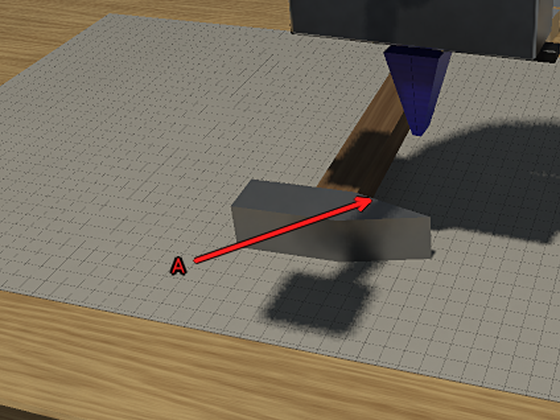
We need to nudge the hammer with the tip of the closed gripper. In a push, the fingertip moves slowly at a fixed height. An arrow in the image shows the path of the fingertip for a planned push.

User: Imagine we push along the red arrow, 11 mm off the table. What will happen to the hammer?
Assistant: It slides, and turns clockwise by about 25° (seen from above).
